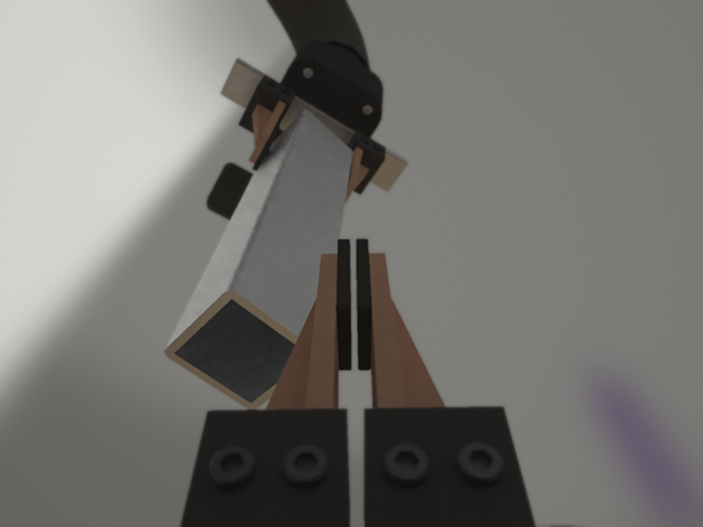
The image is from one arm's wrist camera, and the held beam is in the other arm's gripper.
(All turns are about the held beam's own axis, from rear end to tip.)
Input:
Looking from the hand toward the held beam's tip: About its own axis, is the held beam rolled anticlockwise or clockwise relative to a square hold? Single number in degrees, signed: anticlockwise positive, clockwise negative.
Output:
12

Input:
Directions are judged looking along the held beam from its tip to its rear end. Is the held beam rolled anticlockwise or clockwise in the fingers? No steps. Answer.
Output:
Clockwise

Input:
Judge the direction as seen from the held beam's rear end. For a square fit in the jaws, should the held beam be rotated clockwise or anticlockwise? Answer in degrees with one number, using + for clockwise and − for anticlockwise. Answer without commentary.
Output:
12

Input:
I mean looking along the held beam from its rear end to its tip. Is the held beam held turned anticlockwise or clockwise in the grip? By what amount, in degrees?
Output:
12° anticlockwise
